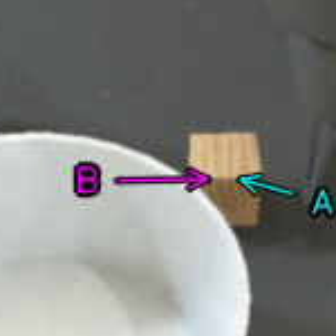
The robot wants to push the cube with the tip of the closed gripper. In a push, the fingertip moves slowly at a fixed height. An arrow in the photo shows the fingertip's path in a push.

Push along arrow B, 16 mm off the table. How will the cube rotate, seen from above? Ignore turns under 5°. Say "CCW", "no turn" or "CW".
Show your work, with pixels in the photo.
The push goes from (117, 180) to (207, 179).
In the photo, it goes mostly right.
The center of mass is at (223, 179).
The push's line passes through the center of mass.
Pushing right, through the center of mass, slides it with almost no turn.
Answer: no turn
